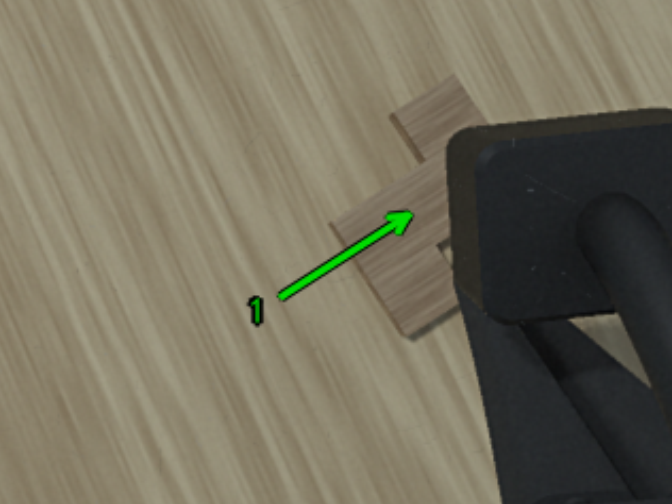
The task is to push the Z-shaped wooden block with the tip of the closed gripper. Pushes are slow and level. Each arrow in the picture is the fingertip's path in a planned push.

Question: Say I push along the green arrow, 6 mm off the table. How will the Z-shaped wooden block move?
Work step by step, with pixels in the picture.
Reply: The push goes from [281, 296] to [408, 215].
In the picture, it goes mostly right.
The center of mass is at [427, 204].
The push's line passes through the center of mass.
Pushing right, through the center of mass, slides it with almost no turn.
Answer: It slides along with almost no turn.
